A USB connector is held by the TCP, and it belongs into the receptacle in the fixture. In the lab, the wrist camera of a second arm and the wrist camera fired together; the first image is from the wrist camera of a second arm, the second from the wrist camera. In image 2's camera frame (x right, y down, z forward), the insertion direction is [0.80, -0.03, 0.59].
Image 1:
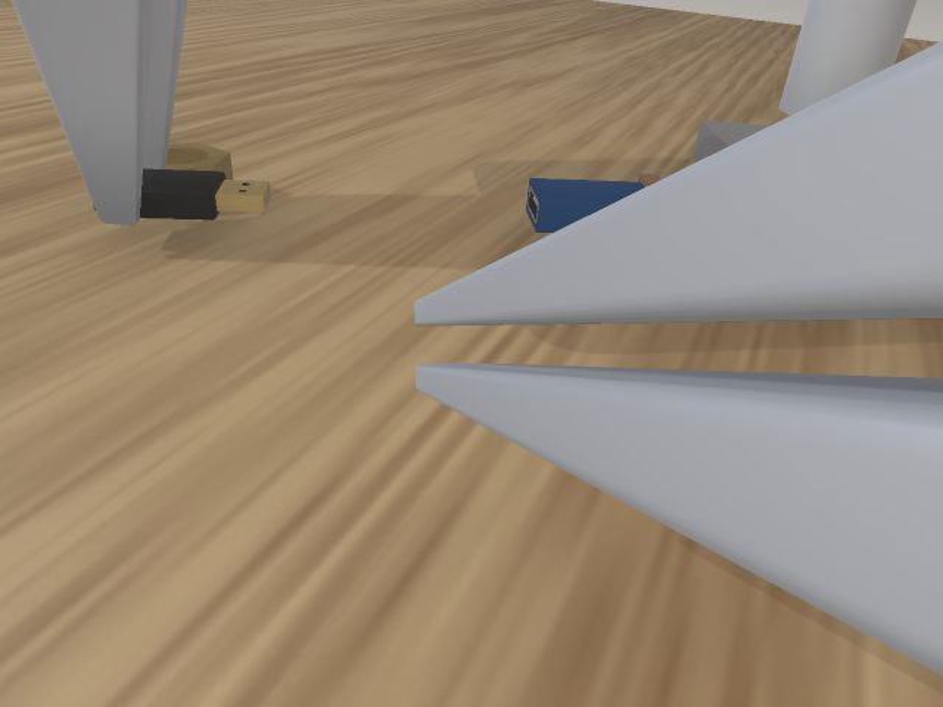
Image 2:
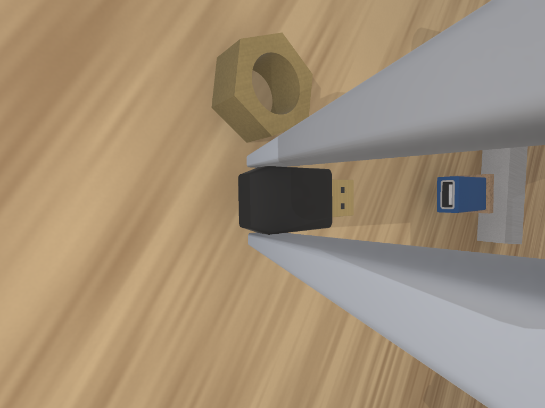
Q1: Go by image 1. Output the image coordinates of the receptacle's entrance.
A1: (533, 204)
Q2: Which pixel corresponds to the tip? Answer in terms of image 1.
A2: (267, 196)
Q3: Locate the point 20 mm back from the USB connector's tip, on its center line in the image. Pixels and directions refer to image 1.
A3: (188, 194)
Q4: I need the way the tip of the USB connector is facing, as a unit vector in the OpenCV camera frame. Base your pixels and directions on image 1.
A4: [0.99, 0.00, 0.12]
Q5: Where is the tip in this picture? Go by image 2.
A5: (348, 197)
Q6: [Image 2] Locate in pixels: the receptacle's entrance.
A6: (447, 194)
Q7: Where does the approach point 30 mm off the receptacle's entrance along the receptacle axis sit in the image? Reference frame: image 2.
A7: (414, 195)
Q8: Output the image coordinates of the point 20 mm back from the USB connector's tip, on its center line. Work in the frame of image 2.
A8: (305, 199)
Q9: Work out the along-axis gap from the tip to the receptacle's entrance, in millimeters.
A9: 71.8
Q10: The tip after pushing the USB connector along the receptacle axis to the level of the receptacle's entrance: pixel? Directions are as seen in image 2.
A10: (447, 194)
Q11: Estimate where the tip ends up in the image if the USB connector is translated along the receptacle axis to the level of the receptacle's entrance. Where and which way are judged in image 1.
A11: (533, 204)
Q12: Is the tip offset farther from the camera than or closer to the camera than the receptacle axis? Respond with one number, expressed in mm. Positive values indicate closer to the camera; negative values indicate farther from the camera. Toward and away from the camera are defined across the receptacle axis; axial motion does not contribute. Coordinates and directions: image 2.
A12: -0.1
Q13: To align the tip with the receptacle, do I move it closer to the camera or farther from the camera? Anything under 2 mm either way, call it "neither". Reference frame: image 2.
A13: neither
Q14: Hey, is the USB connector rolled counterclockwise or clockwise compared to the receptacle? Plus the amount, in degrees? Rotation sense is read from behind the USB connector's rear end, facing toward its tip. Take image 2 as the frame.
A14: 0.0°
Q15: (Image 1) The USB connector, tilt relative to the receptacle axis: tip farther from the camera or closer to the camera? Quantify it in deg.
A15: 0.0°
